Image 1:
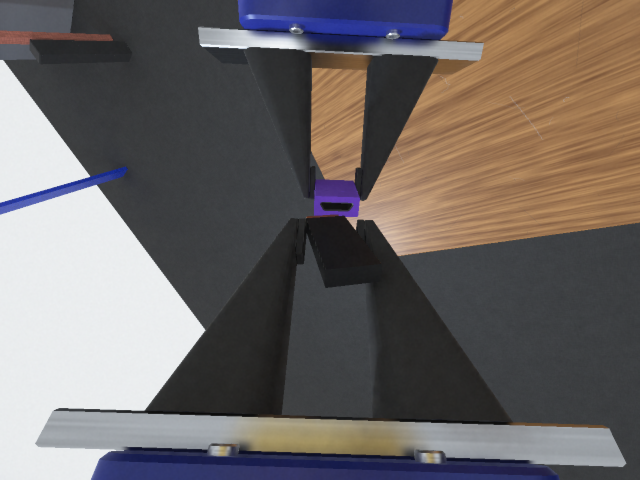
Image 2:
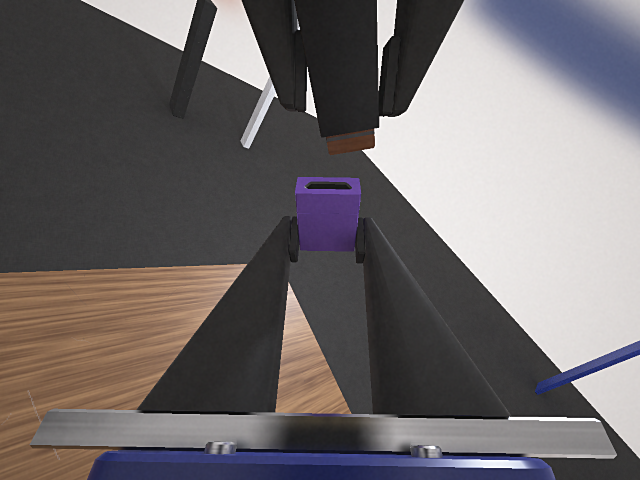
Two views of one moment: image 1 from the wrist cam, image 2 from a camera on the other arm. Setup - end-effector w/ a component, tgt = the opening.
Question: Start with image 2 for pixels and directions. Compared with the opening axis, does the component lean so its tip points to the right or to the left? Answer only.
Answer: Right
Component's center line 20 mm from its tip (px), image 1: (334, 239)

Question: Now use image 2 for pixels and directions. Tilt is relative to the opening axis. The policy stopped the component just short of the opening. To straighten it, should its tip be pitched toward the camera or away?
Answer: Its tip should be pitched toward the camera.

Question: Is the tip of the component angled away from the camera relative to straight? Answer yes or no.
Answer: yes
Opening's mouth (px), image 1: (336, 206)

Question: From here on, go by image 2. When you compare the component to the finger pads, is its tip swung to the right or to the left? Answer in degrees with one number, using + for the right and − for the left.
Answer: 13
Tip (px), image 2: (351, 149)

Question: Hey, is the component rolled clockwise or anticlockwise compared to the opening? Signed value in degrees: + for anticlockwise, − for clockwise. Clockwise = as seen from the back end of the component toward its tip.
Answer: 2
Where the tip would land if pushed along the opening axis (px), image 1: (322, 206)
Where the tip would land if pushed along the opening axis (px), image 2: (348, 185)
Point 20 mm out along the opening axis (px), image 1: (339, 228)
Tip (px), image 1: (322, 217)

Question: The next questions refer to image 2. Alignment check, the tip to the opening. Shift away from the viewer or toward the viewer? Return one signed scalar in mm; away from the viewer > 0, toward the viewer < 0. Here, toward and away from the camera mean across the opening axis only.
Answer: -0.5
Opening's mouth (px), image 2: (328, 185)
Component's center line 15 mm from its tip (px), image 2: (345, 90)
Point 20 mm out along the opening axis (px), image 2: (329, 115)

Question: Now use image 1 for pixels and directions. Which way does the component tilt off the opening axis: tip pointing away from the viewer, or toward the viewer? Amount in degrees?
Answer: 3° away

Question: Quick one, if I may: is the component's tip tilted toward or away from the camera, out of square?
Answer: Away
